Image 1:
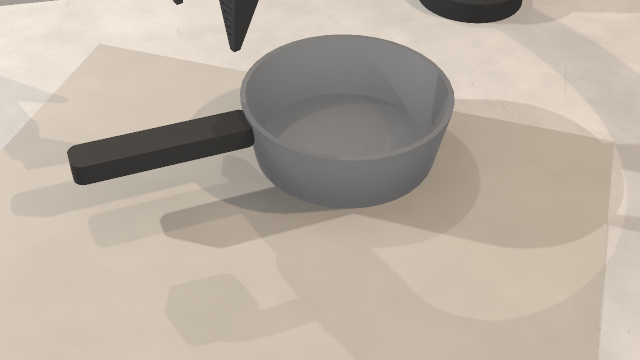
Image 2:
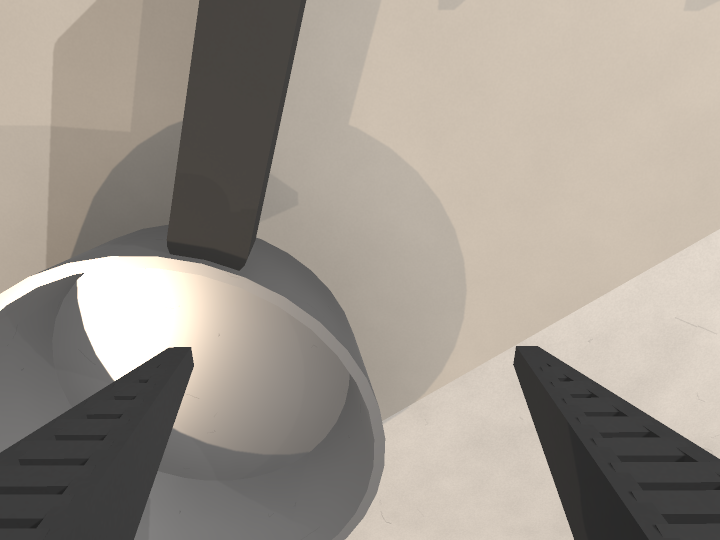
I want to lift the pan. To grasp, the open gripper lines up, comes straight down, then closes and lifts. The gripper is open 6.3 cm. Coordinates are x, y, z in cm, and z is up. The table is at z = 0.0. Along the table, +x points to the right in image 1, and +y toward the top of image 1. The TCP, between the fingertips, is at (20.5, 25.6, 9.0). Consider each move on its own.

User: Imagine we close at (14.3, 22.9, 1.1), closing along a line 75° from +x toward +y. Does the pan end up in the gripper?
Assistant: No

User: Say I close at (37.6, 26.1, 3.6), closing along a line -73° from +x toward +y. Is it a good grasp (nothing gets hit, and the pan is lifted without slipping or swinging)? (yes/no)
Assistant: no

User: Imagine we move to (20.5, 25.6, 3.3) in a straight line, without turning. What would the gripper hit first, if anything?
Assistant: The pan

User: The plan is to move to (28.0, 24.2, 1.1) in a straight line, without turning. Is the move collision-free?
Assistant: No
